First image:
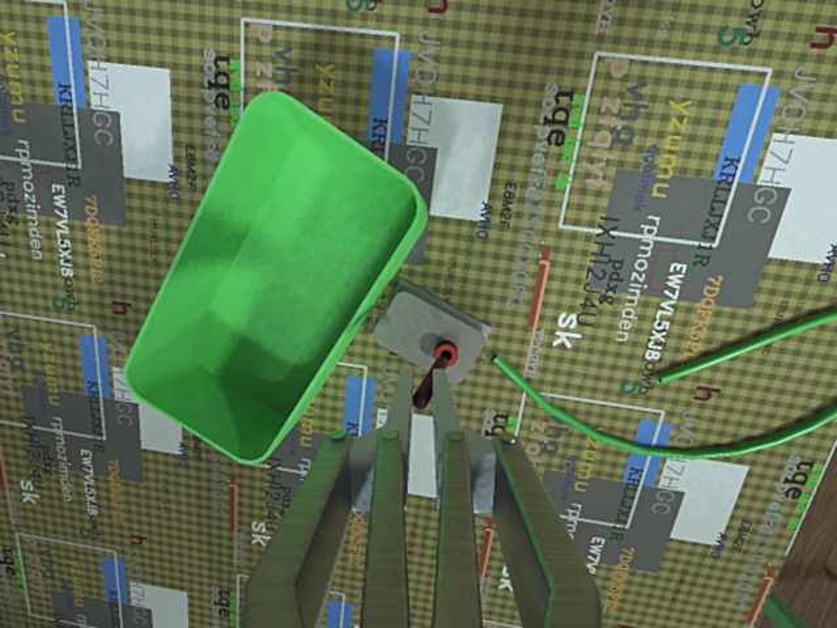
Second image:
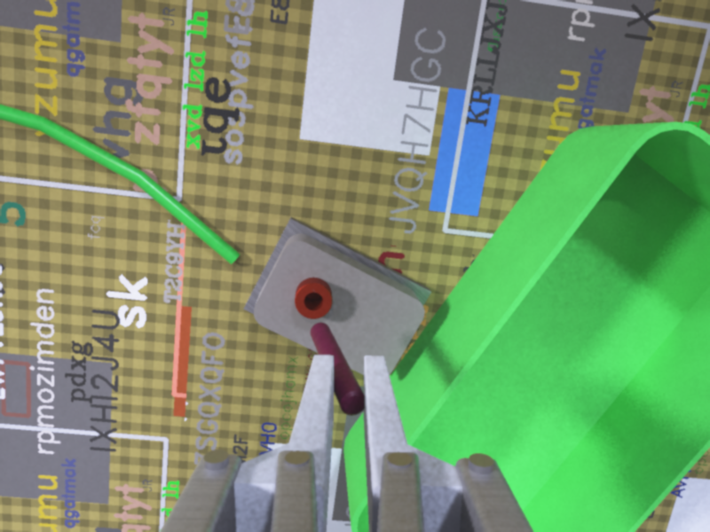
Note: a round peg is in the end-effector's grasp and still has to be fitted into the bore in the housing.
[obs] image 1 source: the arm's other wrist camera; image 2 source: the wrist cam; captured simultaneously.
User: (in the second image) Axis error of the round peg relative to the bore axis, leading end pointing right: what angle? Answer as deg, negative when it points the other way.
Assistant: -9
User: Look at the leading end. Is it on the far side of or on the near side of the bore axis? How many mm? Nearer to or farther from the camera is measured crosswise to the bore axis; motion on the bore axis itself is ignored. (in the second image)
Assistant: Far side, 4.3 mm
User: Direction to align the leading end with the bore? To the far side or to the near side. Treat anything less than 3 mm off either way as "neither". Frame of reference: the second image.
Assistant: Near side
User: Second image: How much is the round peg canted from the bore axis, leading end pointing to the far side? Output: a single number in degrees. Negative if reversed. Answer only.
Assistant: -2
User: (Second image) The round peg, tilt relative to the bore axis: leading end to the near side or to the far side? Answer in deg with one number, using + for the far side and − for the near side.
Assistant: -2
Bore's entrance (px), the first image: [446, 355]
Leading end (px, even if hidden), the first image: [442, 361]
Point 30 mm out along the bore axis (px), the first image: [445, 373]
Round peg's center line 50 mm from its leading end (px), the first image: [422, 397]
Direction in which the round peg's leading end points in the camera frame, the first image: [0.24, -0.18, 0.95]
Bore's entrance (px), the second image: [313, 301]
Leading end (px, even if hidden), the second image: [319, 331]
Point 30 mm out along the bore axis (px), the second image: [313, 326]
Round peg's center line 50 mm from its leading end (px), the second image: [350, 396]
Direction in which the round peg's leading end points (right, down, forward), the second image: [-0.21, -0.26, 0.94]
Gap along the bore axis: 23.4 mm
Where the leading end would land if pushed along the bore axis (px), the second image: [319, 311]
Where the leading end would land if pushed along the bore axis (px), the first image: [442, 349]
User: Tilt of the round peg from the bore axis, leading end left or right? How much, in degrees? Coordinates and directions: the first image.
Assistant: Right, 9°
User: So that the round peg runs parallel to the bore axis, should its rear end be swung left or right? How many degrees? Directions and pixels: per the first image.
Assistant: Right, 9°
